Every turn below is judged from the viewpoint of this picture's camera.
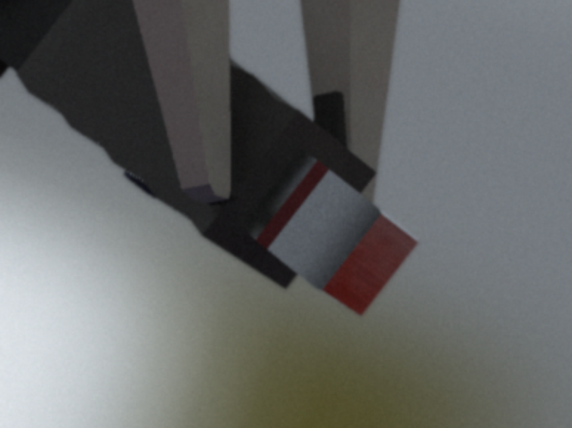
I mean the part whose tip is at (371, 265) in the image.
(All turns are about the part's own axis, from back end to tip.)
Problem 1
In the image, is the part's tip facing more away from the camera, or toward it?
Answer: Toward

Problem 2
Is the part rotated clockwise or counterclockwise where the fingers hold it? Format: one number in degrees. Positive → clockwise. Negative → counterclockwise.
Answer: 11
